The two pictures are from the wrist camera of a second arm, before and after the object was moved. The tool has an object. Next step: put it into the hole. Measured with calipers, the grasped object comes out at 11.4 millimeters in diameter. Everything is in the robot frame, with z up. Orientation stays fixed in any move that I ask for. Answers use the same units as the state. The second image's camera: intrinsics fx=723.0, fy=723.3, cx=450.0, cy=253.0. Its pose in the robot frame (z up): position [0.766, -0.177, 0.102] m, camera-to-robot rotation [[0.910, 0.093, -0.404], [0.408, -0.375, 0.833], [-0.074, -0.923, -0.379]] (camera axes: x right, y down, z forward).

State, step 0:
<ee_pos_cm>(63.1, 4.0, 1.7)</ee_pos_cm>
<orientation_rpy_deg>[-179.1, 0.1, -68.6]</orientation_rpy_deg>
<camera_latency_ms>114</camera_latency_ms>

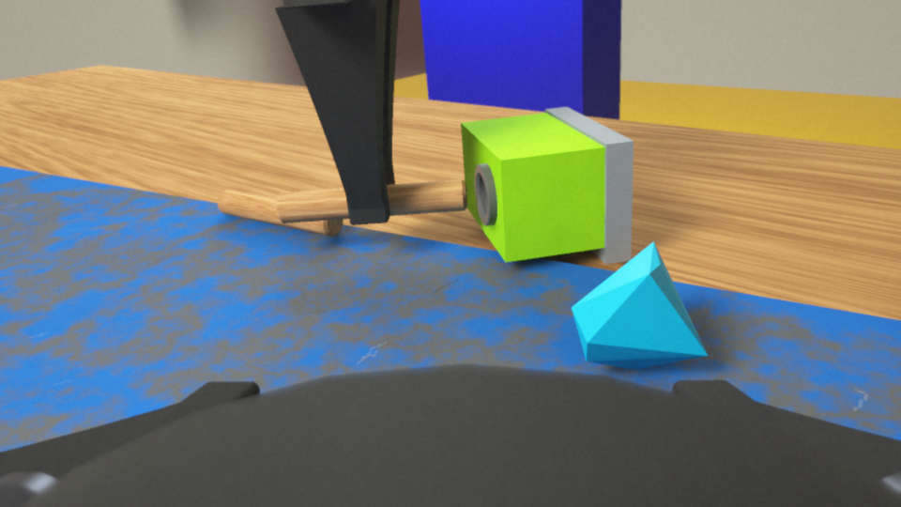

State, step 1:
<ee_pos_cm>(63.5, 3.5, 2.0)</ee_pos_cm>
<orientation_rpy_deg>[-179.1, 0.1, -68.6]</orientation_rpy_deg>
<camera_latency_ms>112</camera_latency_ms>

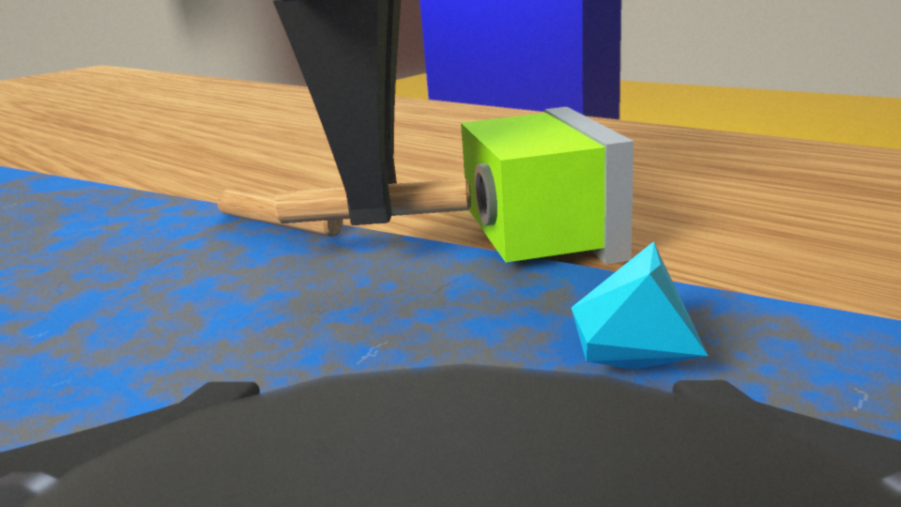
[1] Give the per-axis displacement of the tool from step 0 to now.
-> (0.4, -0.5, 0.3)
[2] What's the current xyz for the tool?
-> (63.5, 3.5, 2.0)
